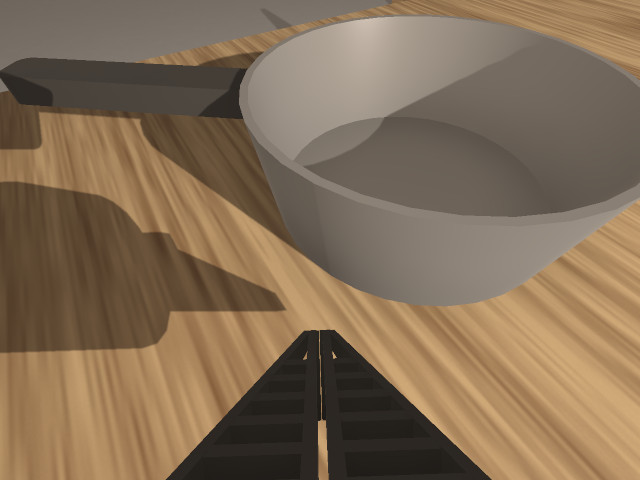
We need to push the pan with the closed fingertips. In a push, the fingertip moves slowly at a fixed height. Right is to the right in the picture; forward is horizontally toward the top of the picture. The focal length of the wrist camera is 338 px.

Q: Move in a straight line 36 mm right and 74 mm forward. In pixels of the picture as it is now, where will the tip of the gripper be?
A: [390, 194]

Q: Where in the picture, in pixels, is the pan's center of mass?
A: [405, 156]

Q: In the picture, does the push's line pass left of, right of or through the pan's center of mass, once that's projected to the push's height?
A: Through it

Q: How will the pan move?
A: It slides along with almost no turn.
